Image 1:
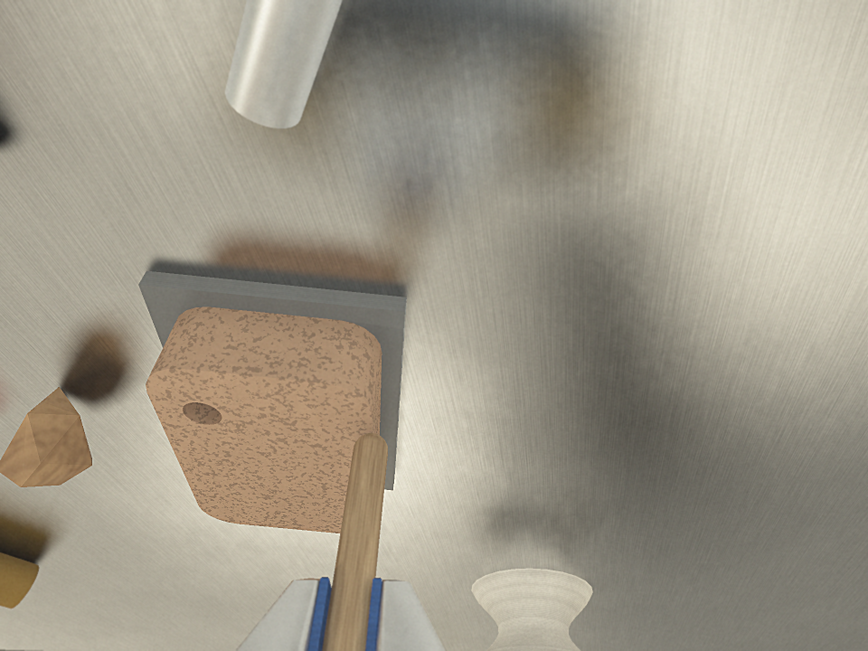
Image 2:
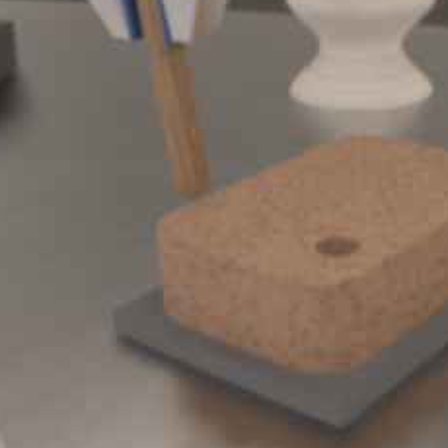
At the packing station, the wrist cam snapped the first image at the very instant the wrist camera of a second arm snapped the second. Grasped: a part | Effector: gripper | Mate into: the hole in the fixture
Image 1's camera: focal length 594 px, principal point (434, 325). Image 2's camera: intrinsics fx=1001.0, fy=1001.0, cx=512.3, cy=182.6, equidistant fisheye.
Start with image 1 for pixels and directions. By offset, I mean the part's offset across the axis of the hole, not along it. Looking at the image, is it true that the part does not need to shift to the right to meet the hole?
Yes

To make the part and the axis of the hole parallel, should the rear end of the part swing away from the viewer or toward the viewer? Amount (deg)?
away, 8 degrees

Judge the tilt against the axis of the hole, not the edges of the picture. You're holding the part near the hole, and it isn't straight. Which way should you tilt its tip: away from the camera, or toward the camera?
toward
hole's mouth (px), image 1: (202, 413)
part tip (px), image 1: (372, 437)
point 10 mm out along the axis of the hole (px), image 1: (184, 459)
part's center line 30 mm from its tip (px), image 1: (353, 587)
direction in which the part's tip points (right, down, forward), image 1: [0.02, -0.63, 0.77]
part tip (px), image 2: (195, 195)
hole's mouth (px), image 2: (337, 246)
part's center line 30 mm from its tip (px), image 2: (163, 35)
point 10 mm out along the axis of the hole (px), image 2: (335, 187)
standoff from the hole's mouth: 1 mm
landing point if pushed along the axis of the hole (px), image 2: (195, 200)
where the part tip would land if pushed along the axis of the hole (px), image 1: (372, 433)

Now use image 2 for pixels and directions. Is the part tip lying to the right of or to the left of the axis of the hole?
left
